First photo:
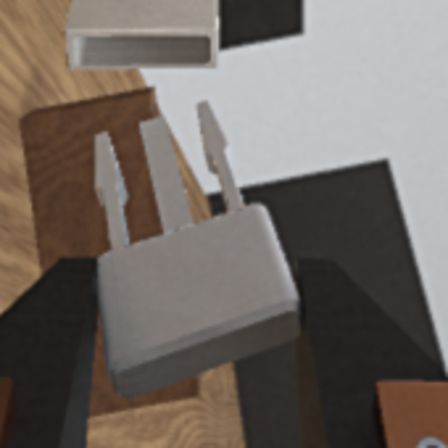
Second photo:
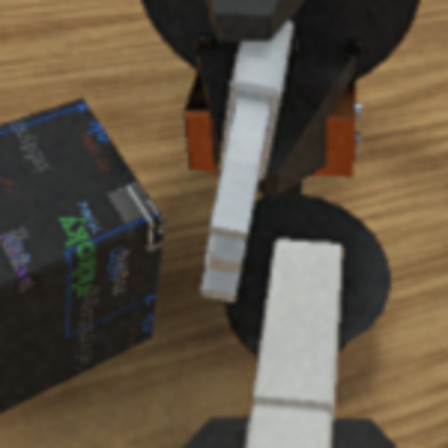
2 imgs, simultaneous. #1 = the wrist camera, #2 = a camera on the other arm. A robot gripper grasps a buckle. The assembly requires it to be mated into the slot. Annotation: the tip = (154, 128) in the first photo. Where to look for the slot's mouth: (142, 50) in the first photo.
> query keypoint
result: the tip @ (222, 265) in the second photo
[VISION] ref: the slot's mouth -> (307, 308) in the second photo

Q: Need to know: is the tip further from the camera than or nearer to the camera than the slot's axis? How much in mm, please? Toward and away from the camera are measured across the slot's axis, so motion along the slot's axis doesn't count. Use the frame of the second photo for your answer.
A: 0.4 mm nearer

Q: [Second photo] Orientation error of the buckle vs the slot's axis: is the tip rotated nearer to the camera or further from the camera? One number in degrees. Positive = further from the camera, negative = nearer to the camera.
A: +14

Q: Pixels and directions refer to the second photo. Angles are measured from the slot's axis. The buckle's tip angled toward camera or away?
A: away

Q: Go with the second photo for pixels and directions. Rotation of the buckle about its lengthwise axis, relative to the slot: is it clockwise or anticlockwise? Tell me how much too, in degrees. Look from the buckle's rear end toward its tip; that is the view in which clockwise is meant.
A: 9° anticlockwise

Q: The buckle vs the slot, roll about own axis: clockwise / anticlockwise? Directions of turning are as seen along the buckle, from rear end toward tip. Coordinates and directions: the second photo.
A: anticlockwise

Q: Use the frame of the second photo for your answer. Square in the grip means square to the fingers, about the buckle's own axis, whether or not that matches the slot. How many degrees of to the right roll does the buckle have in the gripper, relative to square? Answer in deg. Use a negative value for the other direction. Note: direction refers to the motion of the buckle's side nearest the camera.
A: +11

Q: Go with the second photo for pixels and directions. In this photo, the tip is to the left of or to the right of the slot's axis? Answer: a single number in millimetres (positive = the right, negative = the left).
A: -14.3

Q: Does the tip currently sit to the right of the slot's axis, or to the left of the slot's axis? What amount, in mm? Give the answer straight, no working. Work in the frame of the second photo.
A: 14.3 mm left
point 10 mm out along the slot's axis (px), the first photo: (137, 89)
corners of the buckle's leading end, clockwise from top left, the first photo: (93, 135), (208, 99), (213, 121), (101, 157)
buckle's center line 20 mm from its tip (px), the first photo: (175, 215)
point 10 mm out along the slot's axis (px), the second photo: (312, 260)
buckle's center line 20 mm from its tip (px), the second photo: (242, 163)
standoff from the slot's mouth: 5.5 mm
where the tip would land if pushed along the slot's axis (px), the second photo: (217, 292)
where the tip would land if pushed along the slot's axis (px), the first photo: (156, 106)

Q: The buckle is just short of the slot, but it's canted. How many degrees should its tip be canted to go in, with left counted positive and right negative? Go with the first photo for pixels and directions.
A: -13°

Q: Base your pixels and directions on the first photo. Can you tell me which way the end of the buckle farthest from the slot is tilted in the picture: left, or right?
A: Right
